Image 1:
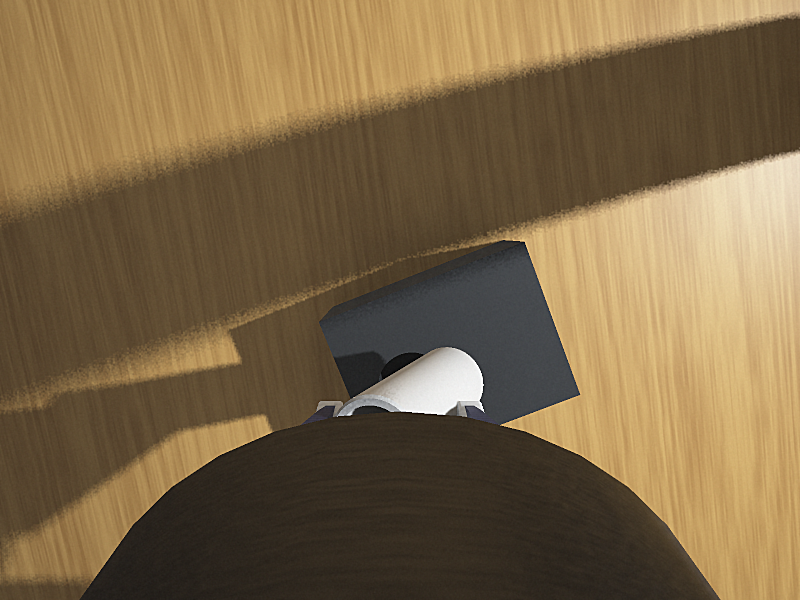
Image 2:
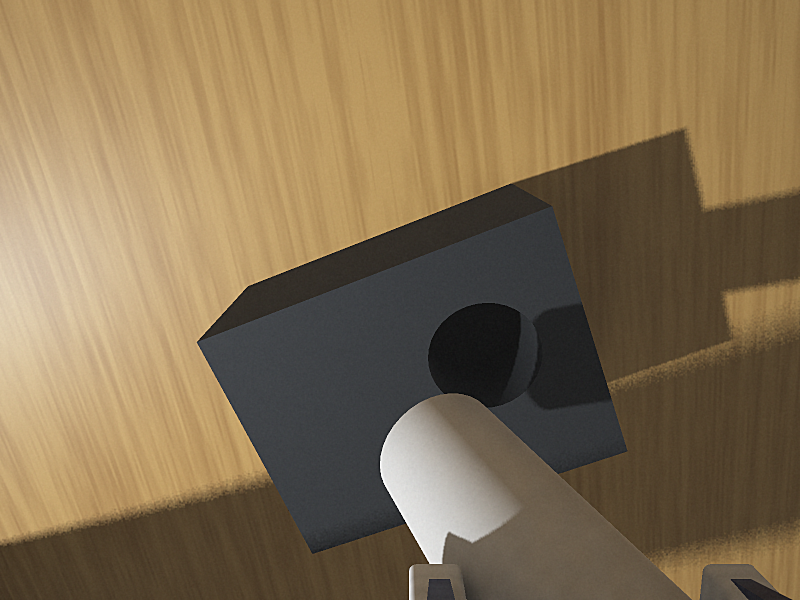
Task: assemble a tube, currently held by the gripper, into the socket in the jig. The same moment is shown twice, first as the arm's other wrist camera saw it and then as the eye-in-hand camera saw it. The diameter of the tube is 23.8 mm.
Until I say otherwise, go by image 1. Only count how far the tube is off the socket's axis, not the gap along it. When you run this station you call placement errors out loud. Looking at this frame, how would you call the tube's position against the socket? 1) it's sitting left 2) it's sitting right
2
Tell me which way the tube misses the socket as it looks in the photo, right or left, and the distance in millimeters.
Right, 11.7 millimeters
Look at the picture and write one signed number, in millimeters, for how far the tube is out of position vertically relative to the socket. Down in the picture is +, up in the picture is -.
-8.1 mm
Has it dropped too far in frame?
No
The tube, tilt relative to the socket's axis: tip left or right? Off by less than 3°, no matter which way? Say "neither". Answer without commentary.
Right
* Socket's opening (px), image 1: (411, 385)
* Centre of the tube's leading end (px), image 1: (448, 382)
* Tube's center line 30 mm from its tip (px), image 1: (418, 407)
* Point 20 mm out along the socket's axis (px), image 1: (413, 401)
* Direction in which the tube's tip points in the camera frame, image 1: [0.36, -0.10, 0.93]
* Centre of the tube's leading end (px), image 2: (440, 451)
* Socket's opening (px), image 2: (485, 357)
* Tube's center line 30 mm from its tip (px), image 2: (532, 567)
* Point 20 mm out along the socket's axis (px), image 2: (500, 399)
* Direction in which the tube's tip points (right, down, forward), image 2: [-0.36, -0.30, 0.88]
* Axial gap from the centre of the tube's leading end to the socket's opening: 24.8 mm
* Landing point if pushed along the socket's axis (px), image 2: (432, 389)
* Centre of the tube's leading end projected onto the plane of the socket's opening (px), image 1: (442, 364)
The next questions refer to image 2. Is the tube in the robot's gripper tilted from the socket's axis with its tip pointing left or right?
Left
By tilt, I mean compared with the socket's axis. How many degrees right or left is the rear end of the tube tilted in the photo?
20° right.
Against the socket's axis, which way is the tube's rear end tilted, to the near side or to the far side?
Far side
